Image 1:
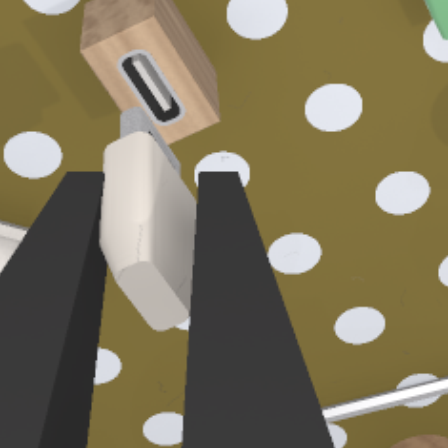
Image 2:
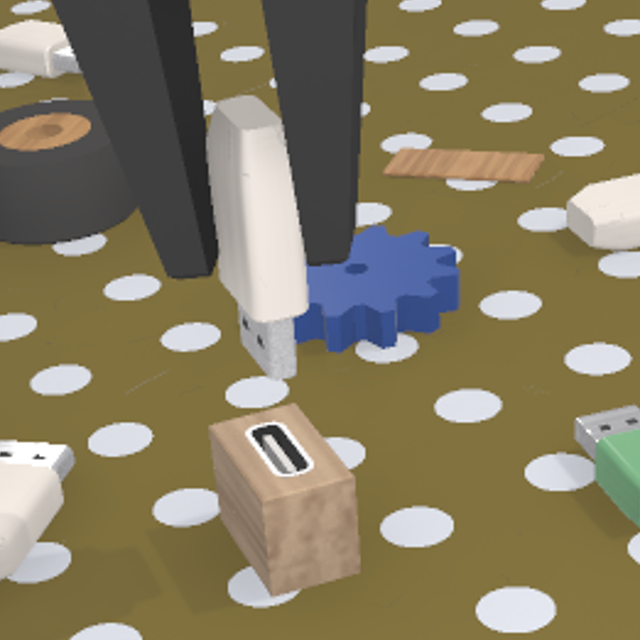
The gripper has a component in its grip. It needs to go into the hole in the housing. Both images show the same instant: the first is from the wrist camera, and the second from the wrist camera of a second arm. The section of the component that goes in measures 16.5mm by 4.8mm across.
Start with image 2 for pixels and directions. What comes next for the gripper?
It's lined up and straight, so slide it straight in.

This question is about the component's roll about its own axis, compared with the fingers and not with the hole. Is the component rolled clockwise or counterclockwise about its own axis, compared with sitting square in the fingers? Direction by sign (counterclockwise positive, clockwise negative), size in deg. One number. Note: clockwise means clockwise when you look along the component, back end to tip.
27

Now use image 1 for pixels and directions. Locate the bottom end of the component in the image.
[150, 140]

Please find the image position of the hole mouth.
[151, 88]

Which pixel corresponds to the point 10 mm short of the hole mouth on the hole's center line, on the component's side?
[151, 117]

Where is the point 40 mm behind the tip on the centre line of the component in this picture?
[152, 294]

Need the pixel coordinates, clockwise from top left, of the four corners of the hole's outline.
[118, 61], [142, 50], [183, 113], [160, 124]

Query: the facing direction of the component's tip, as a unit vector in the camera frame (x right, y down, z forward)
[-0.07, -0.49, 0.87]

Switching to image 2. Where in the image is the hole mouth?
[279, 449]

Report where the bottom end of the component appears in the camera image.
[269, 358]

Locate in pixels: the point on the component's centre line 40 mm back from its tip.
[248, 115]

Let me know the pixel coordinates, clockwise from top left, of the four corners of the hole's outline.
[248, 430], [276, 423], [311, 468], [281, 476]

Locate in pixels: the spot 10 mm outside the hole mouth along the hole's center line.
[274, 397]

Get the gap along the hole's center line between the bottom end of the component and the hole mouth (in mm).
17 mm

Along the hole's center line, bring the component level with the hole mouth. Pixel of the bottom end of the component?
[277, 449]

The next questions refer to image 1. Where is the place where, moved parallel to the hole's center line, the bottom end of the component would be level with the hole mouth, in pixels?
[150, 89]
